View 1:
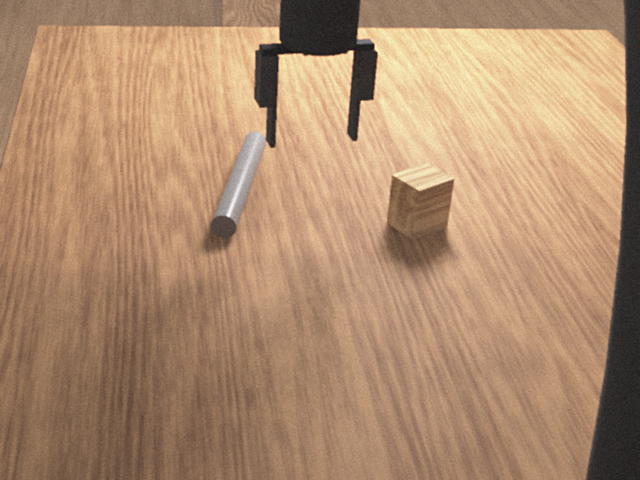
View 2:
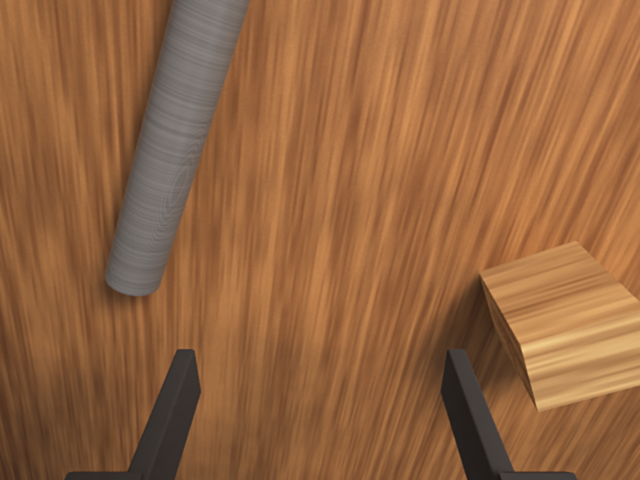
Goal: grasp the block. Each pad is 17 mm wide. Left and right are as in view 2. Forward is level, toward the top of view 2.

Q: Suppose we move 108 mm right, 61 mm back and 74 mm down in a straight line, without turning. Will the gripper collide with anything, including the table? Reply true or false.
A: true
